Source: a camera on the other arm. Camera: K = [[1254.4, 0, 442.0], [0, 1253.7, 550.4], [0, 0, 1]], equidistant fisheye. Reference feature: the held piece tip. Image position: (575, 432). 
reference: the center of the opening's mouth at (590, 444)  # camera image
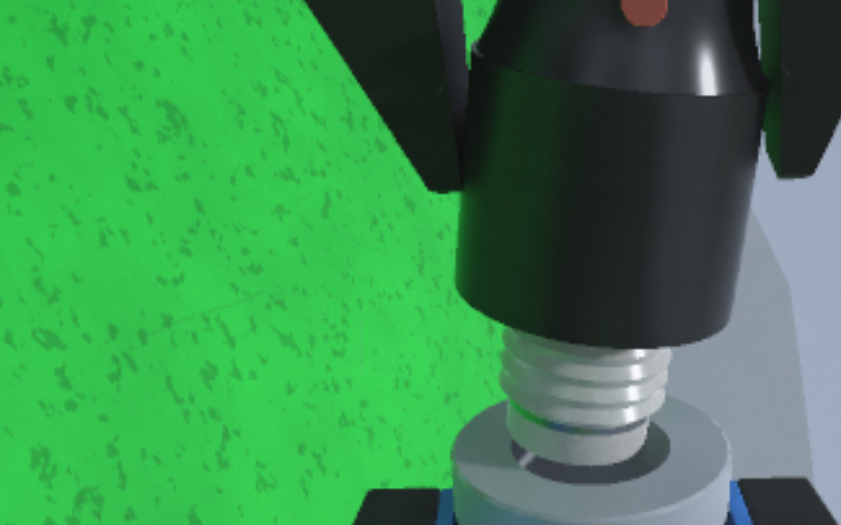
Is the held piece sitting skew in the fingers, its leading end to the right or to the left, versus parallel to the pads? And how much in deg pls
10° left
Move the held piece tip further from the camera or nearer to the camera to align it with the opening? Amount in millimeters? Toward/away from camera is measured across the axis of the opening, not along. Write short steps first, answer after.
Leading end at (575, 432), opening at (590, 444)
Gap along the axis ≈ 1.1 mm
Pushed straight in, it lands at (575, 441)
Its miss has a component of 3.5 px further from the camera
Scale that way ≈ 4.55 px/mm
Offset = 3.5 / 4.55 = 0.8 mm
=> 0.8 mm nearer
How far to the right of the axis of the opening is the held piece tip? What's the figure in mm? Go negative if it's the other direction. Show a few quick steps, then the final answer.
Leading end at (575, 432), opening at (590, 444)
Gap along the axis ≈ 1.1 mm
Pushed straight in, it lands at (575, 441)
Its miss has a component of 15.2 px to the left
Scale that way ≈ 9.45 px/mm
Offset = 15.2 / 9.45 = 1.6 mm
=> -1.6
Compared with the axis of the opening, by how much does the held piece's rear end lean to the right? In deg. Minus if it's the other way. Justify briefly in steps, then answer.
Leading end at (575, 432)
30 mm back along its center line: (609, 158)
If it were straight, that would be at (568, 157)
The difference has a component of 40.7 px to the right
At about 10.49 px/mm, that's 40.7 / 10.49 = 3.9 mm
Its rear end leans asin(3.9 / 30) = 7° that way, so its leading end points to the left
=> 7
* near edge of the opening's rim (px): (591, 485)
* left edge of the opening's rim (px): (511, 445)
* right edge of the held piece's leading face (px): (641, 439)
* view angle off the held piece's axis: 62°
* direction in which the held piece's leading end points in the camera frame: [-0.06, 0.83, 0.56]
